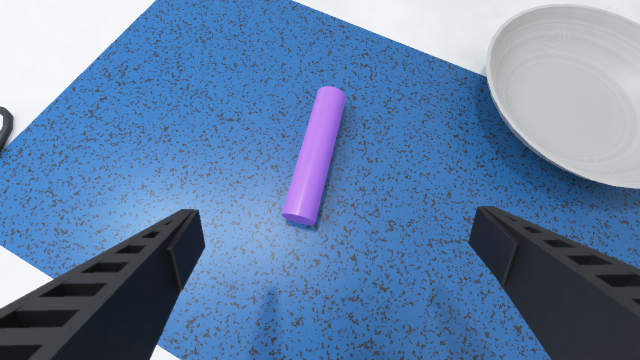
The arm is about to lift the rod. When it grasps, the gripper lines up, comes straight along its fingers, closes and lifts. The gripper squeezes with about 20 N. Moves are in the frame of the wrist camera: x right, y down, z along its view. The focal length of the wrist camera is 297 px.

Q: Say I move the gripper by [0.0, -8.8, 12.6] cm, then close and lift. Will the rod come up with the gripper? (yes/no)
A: yes

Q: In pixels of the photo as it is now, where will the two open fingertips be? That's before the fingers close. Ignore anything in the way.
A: [264, 91] and [391, 91]

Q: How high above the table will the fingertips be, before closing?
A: 1.9 cm

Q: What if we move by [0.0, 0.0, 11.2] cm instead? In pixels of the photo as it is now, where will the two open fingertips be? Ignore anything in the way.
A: [261, 203] and [396, 202]

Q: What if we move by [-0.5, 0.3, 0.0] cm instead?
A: [189, 237] and [459, 234]

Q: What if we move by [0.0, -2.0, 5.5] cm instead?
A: [241, 176] and [422, 174]

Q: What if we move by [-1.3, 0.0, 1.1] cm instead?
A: [182, 223] and [427, 220]
